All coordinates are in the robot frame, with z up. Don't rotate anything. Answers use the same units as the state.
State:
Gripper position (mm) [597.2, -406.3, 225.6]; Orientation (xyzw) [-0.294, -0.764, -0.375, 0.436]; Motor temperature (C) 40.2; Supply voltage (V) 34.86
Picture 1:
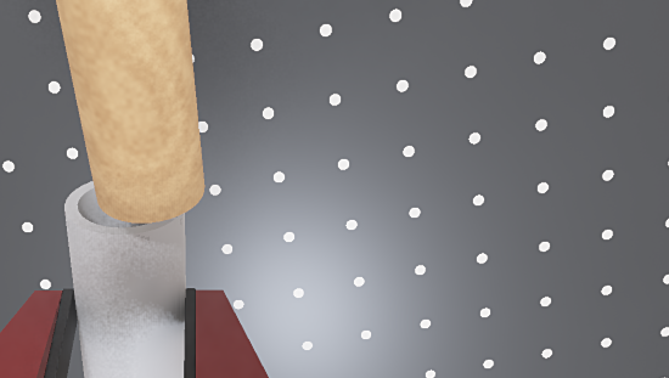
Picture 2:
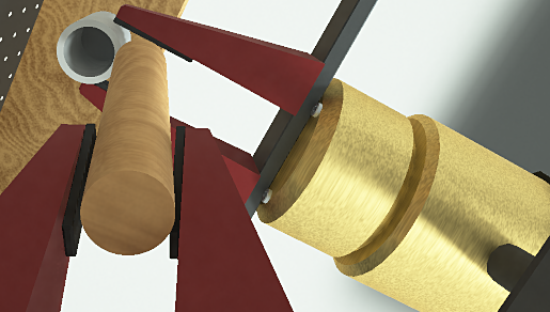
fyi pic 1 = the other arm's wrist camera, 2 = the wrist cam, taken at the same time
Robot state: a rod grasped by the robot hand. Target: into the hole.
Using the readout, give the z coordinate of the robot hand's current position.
225.6
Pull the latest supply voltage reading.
34.86 V
